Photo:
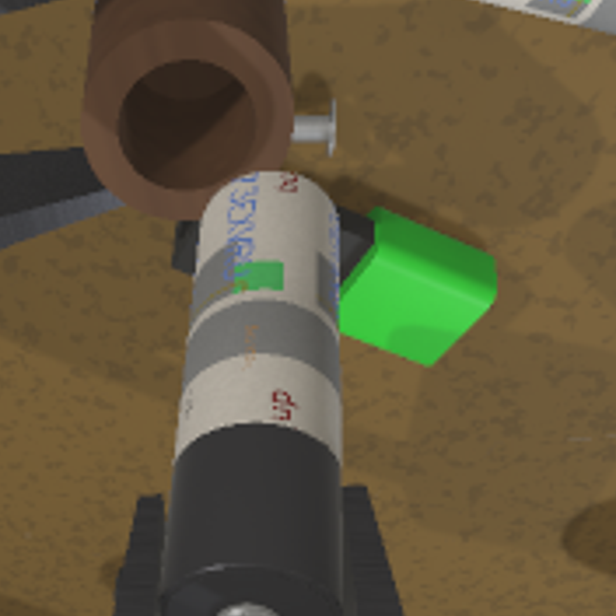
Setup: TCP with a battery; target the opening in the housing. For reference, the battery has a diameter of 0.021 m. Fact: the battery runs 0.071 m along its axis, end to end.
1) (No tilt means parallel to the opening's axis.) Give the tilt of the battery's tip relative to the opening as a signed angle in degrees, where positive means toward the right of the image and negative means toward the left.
+4°
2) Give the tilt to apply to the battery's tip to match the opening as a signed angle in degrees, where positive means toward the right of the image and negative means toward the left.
-4°
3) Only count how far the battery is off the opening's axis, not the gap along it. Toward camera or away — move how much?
9 mm toward the camera.
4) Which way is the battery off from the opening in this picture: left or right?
right
